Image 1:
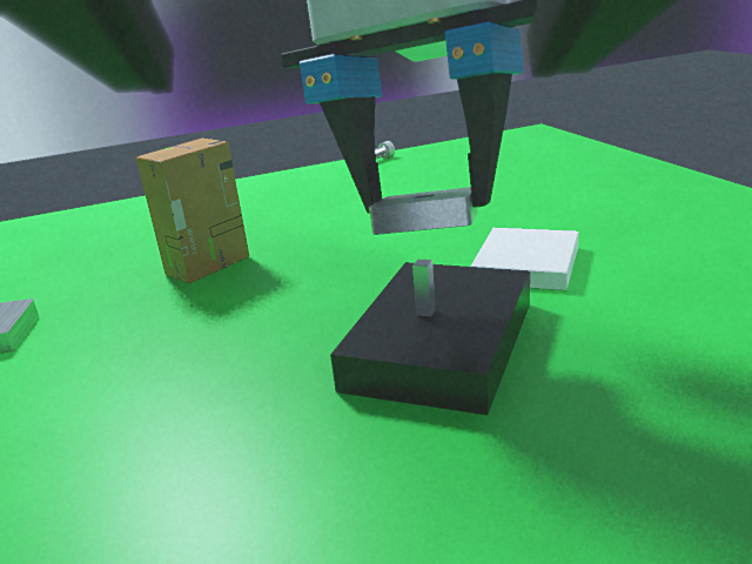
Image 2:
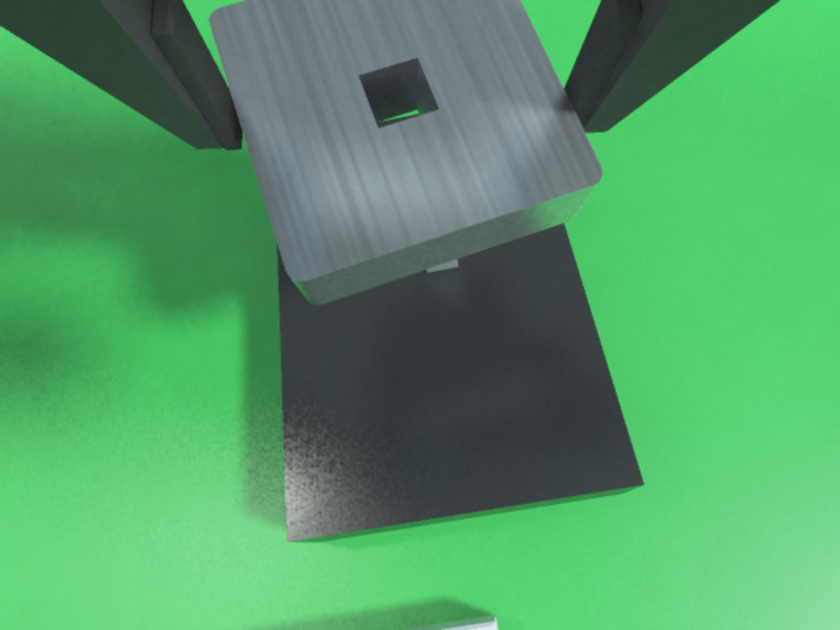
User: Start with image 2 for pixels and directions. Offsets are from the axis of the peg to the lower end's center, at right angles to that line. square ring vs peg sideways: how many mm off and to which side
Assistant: 2.4 mm, left
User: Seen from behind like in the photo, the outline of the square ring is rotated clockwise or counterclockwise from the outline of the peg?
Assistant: counterclockwise
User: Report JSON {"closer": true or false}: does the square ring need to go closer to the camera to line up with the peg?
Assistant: {"closer": false}
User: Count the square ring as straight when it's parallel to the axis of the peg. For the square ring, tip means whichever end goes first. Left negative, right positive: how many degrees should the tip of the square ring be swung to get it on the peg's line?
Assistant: 6°
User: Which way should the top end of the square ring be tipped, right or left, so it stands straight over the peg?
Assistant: It should be tipped left.
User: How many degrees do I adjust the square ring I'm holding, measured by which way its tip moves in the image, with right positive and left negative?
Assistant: 6°
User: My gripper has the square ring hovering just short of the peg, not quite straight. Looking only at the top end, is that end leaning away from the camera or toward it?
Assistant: Toward the camera.
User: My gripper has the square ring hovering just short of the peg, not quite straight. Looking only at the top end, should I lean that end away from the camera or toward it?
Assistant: Away from the camera.
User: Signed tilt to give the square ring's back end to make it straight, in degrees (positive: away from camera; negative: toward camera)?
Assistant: +11°
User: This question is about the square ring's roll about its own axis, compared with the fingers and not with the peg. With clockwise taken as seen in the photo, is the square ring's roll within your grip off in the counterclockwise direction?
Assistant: Yes
